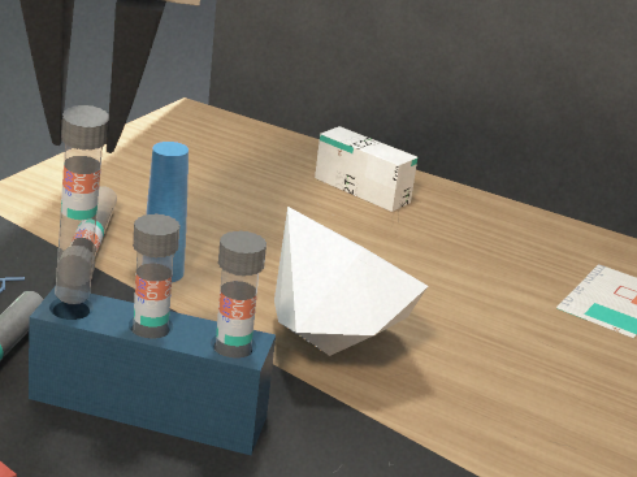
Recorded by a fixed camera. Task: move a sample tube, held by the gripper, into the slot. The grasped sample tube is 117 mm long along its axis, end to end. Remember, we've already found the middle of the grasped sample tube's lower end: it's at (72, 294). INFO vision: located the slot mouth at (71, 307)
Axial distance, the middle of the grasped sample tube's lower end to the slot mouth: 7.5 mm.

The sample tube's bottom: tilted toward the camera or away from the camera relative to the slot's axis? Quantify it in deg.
5° away
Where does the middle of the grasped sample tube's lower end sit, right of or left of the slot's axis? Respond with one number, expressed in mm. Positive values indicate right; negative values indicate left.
0.4
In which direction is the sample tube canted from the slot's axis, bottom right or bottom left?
Left
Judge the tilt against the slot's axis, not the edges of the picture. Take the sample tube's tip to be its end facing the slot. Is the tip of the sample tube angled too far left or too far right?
Too far left
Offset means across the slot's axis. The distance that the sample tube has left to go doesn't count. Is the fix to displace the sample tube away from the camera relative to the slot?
No
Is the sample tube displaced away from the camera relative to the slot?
Yes
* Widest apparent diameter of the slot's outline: 37 px
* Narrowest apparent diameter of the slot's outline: 20 px
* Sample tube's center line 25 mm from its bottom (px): (75, 258)
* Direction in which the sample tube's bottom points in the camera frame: [-0.10, 0.88, 0.47]
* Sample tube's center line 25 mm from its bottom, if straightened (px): (73, 256)
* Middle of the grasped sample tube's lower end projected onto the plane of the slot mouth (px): (72, 305)
